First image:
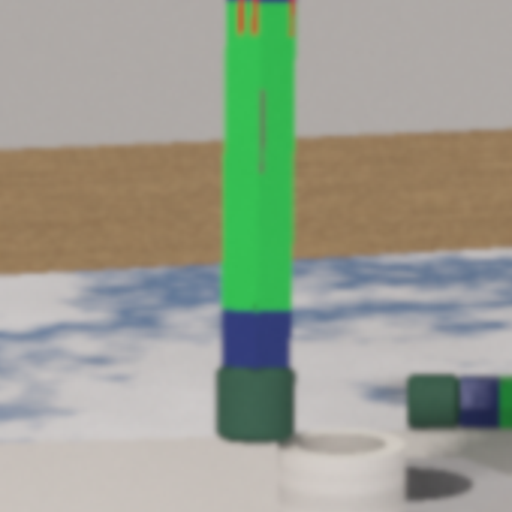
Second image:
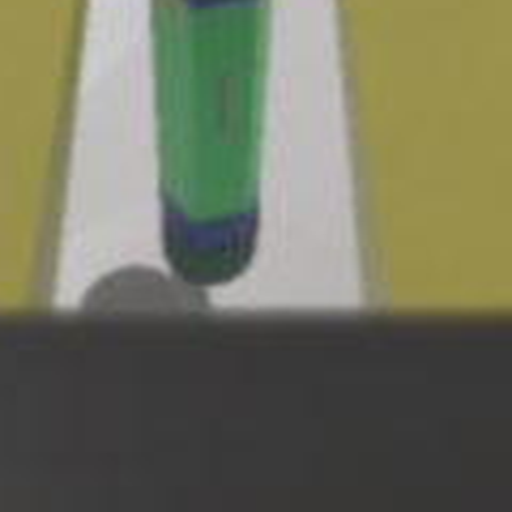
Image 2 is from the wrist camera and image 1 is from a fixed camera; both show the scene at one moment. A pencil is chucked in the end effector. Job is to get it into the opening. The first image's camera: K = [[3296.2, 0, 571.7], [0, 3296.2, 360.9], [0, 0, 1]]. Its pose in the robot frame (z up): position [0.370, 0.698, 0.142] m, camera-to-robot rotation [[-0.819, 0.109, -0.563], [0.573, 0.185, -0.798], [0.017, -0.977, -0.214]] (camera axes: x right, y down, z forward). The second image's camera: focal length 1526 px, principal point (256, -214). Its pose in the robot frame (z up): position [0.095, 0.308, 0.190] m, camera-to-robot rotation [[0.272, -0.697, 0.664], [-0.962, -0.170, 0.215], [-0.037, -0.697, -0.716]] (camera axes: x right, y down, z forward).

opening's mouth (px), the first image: (341, 443)
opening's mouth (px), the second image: (131, 318)
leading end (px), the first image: (254, 439)
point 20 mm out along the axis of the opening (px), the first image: (341, 291)
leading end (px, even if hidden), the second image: (209, 242)
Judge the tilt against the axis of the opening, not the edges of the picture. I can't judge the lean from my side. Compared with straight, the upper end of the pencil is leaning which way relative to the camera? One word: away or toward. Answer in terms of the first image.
away
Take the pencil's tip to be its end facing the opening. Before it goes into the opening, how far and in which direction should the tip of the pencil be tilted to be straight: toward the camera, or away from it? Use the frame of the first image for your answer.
6° away from the camera
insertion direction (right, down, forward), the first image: [-0.02, 0.98, 0.21]
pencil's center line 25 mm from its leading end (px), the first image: (257, 245)
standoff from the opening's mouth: 1 mm
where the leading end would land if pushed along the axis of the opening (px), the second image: (209, 245)
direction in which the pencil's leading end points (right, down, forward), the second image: [-0.03, 0.63, 0.78]
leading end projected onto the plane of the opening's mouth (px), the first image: (254, 444)
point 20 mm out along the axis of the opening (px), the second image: (111, 221)
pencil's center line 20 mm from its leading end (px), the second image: (210, 159)
